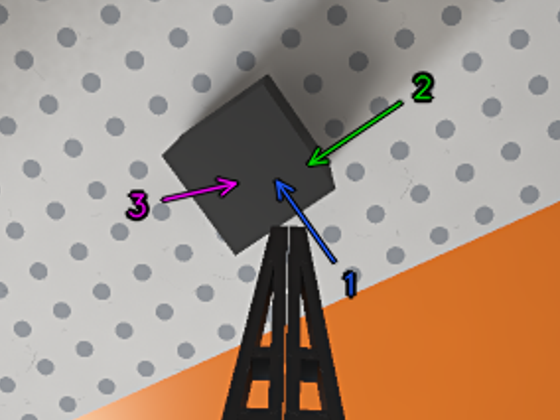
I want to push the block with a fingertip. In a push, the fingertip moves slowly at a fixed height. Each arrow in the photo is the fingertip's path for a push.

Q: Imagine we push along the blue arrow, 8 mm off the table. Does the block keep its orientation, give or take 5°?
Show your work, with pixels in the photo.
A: The push goes from (333, 261) to (277, 181).
In the photo, it goes mostly up.
The center of mass is at (252, 158). Projected to the push's height, it's at (255, 151).
The push's line passes through the center of mass.
Pushing up, through the center of mass, slides it with almost no turn.
Answer: Yes.
